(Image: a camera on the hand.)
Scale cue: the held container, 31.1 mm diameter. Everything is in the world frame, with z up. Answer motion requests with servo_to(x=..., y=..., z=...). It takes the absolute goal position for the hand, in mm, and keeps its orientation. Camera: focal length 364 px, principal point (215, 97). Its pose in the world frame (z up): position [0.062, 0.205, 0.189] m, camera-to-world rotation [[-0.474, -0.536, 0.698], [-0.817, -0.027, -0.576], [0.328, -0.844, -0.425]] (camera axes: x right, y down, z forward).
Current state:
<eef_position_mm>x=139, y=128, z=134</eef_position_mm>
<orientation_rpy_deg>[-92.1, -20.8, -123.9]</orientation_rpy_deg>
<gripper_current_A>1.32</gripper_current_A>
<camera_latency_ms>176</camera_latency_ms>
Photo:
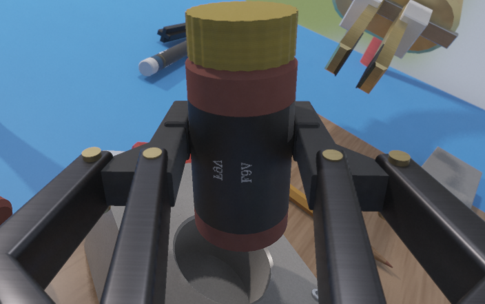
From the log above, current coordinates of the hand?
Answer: x=139, y=128, z=134
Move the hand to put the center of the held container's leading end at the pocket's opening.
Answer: servo_to(x=139, y=127, z=116)
